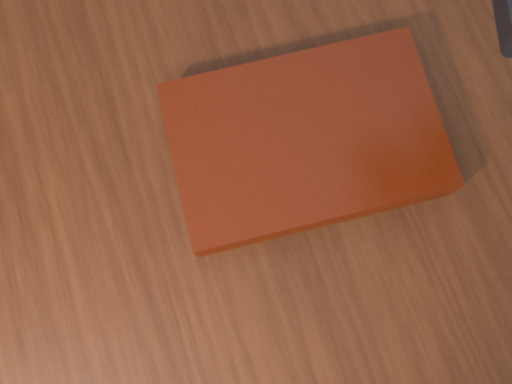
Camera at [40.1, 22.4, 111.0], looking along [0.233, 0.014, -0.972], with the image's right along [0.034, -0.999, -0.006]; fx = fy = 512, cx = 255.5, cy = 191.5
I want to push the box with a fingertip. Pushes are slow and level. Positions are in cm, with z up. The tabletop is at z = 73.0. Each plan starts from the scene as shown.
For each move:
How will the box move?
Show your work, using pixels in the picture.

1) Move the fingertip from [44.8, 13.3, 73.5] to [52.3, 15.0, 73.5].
Center of mass: [304, 140]
Path: [385, 253] to [360, 155]
Looking along the push, its line passes 4.1 cm right of the center of mass.
Pushing on the right turns it counterclockwise.
Answer: It slides, and turns counterclockwise by about 20° (seen from above).

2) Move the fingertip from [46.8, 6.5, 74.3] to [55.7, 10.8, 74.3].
Center of mass: [304, 140]
Path: [481, 227] to [416, 111]
Looking along the push, its line passes 8.9 cm right of the center of mass.
Pushing on the right turns it counterclockwise.
Answer: It slides, and turns counterclockwise by about 25° (seen from above).

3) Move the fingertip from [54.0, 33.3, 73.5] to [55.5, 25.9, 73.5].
Center of mass: [304, 140]
Path: [124, 126] to [220, 111]
Looking along the push, its line passes 3.7 cm left of the center of mass.
Pushing on the left turns it clockwise.
Answer: It slides, and turns clockwise by about 10° (seen from above).
